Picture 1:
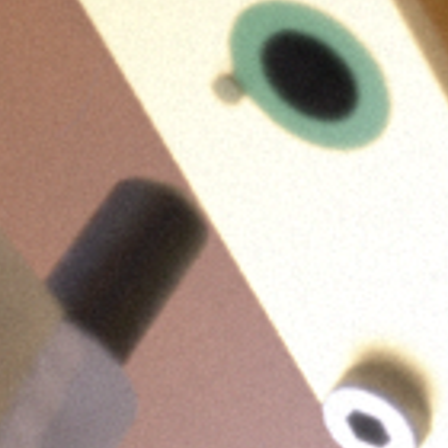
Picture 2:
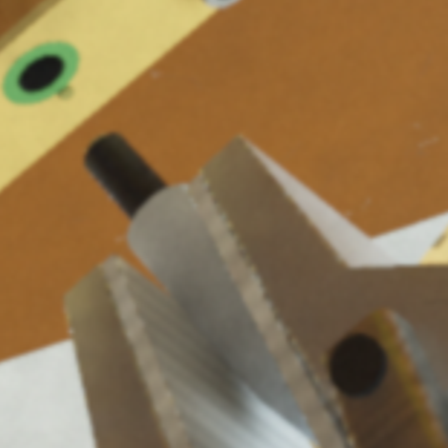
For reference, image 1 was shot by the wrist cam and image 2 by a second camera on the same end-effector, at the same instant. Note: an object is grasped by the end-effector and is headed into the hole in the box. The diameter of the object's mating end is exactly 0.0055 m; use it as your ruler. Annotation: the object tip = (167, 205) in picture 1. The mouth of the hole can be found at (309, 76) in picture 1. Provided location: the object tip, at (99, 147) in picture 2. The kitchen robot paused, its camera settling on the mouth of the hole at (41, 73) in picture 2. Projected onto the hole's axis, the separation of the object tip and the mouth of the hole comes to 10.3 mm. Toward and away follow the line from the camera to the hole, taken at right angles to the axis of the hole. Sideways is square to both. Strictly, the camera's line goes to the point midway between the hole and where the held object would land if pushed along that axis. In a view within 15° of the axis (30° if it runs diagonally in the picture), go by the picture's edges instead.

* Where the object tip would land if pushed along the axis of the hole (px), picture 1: (279, 85)
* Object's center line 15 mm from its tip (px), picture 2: (190, 248)
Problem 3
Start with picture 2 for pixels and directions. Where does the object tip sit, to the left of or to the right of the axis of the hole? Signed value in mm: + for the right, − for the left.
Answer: 1
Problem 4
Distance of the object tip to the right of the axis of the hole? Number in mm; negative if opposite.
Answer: 1
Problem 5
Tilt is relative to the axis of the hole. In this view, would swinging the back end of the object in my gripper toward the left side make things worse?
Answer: No
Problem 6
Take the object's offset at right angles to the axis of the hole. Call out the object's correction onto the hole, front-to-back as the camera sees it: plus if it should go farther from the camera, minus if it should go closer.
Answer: -2 mm
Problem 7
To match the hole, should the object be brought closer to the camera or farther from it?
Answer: Closer
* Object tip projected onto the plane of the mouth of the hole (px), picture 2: (53, 79)
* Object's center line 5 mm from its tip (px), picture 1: (115, 278)
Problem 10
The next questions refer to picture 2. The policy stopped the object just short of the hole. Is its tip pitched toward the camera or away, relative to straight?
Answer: Its tip is pitched away from the camera.
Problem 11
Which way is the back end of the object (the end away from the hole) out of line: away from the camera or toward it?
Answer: Toward it
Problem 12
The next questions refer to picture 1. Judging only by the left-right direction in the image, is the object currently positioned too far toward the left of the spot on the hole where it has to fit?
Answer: Yes
